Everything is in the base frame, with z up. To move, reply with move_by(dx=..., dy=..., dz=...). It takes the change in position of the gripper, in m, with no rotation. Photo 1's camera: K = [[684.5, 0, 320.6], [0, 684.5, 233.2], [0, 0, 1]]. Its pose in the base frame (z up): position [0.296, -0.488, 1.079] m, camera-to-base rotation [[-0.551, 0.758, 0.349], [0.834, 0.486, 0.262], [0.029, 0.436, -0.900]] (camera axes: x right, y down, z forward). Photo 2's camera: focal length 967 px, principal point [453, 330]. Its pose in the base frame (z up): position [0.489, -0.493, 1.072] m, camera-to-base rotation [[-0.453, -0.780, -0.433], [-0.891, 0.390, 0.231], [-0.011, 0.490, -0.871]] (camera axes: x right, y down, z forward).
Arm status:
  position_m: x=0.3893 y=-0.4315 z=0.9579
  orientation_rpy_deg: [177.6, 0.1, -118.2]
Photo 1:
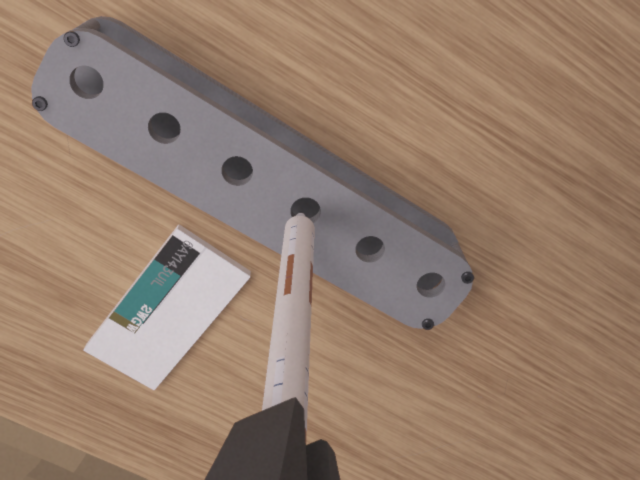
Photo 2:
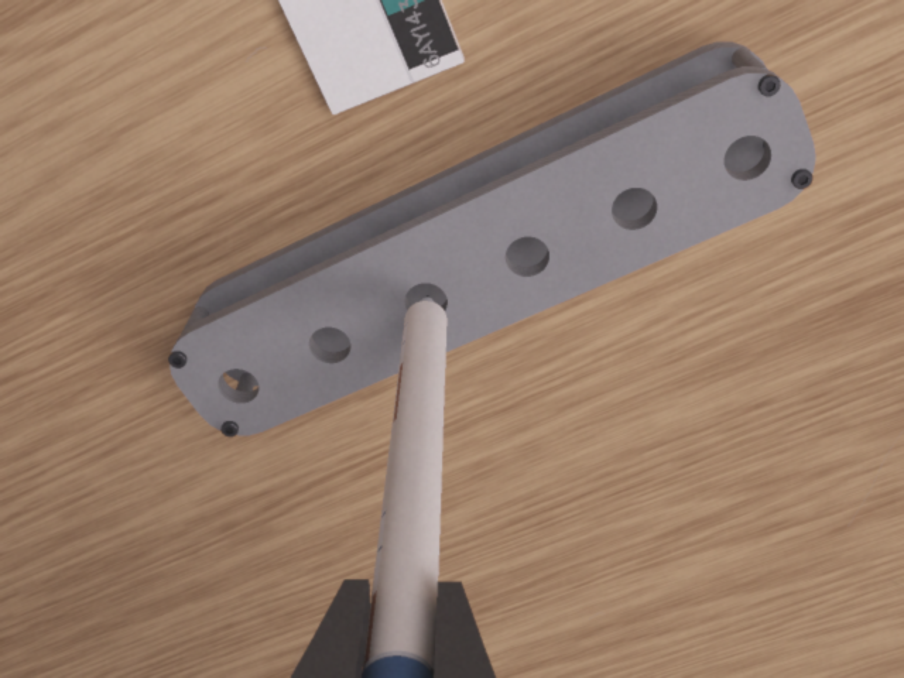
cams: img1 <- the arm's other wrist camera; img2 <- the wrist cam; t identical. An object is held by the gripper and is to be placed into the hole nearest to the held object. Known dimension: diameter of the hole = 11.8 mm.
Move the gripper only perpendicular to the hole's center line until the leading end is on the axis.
move_by(dx=-0.0013, dy=0.0012, dz=0.0000)
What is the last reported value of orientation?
[177.6, 0.1, -118.2]
